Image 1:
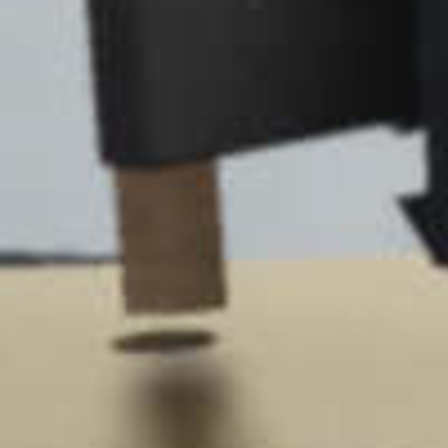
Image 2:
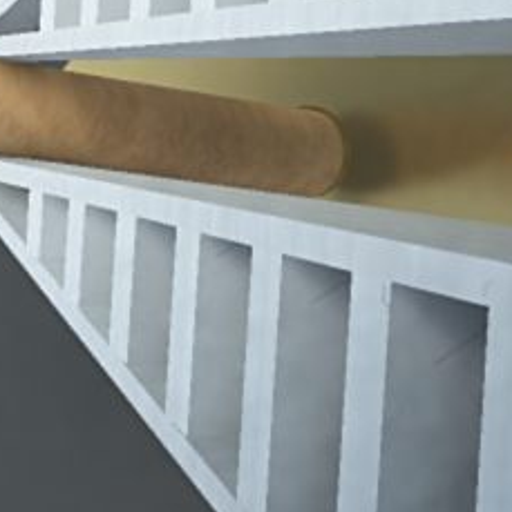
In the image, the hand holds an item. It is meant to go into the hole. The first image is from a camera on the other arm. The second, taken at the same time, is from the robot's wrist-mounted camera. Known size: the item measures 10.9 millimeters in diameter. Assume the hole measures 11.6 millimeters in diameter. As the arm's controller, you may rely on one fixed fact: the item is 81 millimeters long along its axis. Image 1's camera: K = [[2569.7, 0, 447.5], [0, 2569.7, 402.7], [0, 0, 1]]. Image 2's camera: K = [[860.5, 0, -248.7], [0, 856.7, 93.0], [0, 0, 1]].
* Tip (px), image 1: (176, 310)
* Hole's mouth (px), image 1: (163, 341)
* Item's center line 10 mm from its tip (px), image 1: (169, 213)
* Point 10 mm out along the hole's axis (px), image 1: (156, 247)
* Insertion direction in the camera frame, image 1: [0.05, 0.97, 0.25]
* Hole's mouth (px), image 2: (307, 151)
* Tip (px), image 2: (304, 154)
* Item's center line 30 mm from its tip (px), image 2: (79, 120)
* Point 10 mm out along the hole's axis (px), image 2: (243, 148)
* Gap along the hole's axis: 3.7 mm
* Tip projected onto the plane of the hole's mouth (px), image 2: (328, 156)
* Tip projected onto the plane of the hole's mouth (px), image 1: (179, 345)

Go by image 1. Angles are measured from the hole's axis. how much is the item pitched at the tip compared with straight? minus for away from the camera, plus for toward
+8°

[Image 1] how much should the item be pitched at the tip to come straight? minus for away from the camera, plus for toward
-8°

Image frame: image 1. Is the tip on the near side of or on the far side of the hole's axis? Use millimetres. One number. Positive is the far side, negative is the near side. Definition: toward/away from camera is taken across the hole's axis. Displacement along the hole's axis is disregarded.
-2.5

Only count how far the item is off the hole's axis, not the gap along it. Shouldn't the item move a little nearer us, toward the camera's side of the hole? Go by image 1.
No

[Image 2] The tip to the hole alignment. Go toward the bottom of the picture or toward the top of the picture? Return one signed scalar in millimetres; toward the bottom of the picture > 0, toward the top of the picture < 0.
-0.4

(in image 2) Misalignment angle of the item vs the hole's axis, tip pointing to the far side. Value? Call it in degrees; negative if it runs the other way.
-6
